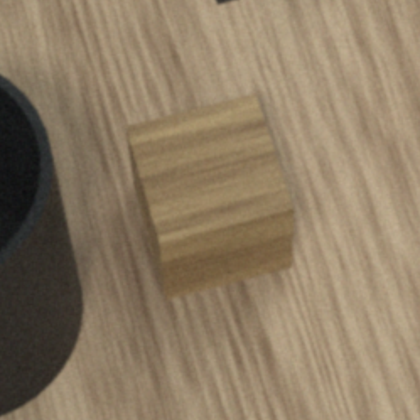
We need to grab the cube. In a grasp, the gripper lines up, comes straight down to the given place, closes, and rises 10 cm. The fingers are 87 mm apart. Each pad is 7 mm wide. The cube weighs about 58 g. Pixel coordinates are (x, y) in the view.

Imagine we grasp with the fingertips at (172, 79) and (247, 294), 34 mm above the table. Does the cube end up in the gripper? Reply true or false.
true
